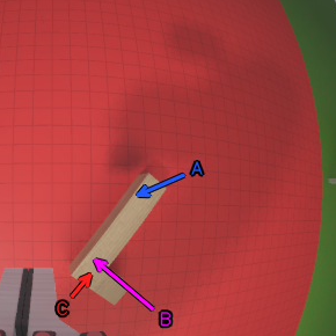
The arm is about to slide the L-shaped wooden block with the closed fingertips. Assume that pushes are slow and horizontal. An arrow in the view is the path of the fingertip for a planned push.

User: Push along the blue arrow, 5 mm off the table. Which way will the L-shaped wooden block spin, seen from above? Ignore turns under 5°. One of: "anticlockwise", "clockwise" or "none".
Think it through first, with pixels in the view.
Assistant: The push goes from (183, 175) to (138, 194).
In the view, it goes mostly left.
The center of mass is at (114, 241).
The push's line passes above the center of mass.
Pushing left, above the center of mass, turns it counterclockwise.
Answer: anticlockwise
